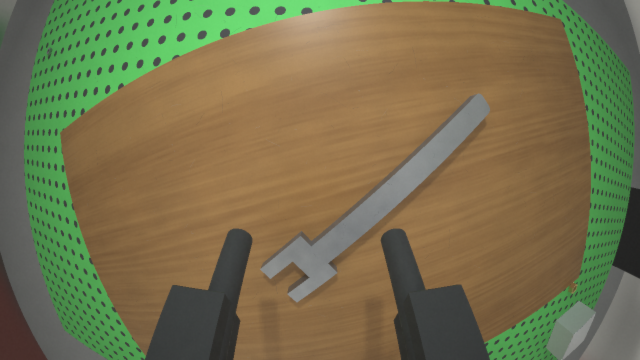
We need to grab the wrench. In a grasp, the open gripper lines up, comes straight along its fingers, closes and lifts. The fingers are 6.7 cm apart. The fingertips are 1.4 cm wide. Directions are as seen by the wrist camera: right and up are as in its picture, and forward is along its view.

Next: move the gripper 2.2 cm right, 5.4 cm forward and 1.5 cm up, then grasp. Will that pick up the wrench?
No.

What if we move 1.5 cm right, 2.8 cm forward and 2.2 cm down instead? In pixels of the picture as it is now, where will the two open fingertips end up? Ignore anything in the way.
[288, 262] and [390, 259]

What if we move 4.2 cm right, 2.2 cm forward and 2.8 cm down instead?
[330, 274] and [430, 268]

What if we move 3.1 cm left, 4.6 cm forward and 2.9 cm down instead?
[231, 259] and [321, 262]

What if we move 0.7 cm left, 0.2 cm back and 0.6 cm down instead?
[239, 250] and [368, 251]

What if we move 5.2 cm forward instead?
[271, 222] and [363, 221]

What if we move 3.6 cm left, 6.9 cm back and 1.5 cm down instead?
[111, 312] and [302, 350]

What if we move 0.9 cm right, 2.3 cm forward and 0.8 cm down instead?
[277, 242] and [386, 241]

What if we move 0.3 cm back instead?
[250, 240] and [382, 239]
